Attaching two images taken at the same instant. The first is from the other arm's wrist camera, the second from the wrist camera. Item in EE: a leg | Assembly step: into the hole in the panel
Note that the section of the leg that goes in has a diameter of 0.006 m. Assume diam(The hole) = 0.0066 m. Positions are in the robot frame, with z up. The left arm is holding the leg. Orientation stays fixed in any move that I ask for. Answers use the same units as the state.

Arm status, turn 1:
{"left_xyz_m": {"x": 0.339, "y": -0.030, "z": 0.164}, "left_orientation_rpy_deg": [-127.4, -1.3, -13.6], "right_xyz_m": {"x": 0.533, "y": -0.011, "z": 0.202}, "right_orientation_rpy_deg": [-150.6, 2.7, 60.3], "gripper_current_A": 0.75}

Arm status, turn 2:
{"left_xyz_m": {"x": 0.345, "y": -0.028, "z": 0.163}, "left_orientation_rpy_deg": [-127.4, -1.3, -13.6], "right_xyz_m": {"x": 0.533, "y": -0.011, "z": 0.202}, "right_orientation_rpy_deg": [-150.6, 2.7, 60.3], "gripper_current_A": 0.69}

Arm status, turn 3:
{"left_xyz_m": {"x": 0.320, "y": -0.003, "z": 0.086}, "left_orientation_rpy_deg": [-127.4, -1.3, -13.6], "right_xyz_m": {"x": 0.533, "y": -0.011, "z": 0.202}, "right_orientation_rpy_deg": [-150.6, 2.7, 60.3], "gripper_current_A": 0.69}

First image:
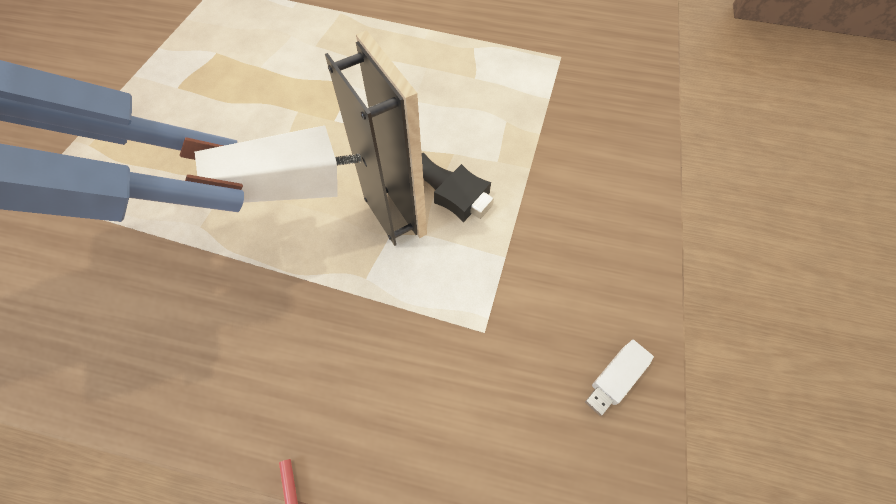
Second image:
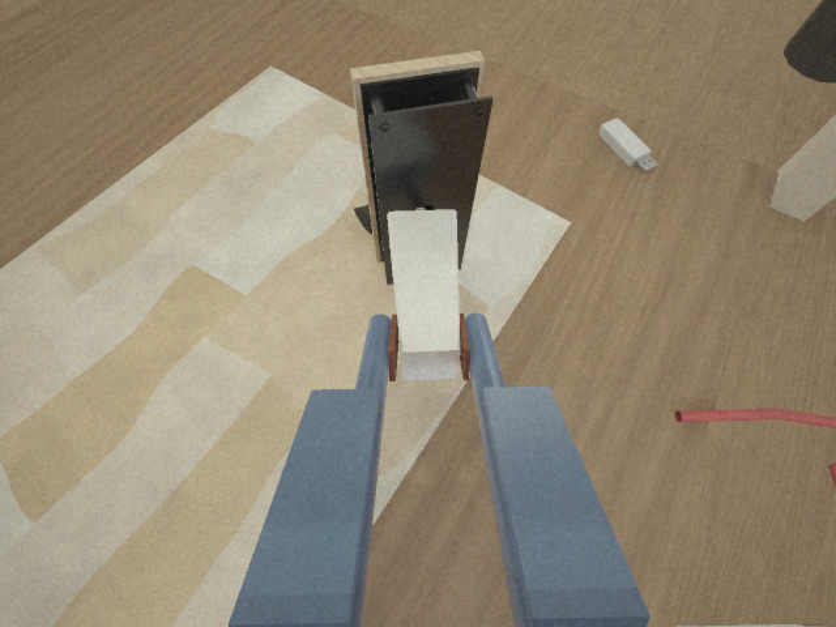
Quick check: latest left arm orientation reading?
[-127.4, -1.3, -13.6]

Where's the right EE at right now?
{"x": 0.533, "y": -0.011, "z": 0.202}
